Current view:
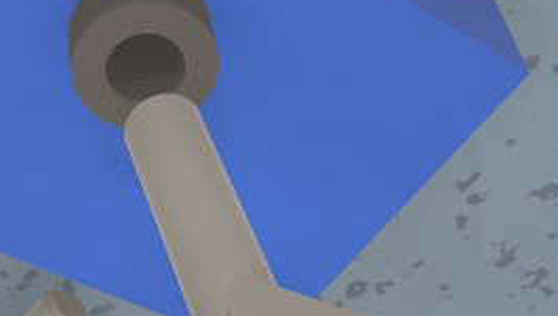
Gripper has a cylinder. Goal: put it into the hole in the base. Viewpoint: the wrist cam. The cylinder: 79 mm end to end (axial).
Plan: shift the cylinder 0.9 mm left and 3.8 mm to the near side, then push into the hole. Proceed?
No. Tilt the cylinder's tail end 8 degrees left, pivoting on its leading end. Then make that move, and slide it straight in.
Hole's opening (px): [145, 69]
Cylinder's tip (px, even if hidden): [160, 121]
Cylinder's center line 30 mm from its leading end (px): [216, 259]
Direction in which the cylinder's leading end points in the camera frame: [-0.26, -0.73, 0.63]
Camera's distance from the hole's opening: 18.6 cm
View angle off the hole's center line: 35 degrees

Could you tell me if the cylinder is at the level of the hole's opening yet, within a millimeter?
No
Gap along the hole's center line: 7.4 mm
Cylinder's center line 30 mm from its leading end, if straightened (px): [183, 267]
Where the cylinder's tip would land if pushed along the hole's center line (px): [155, 90]
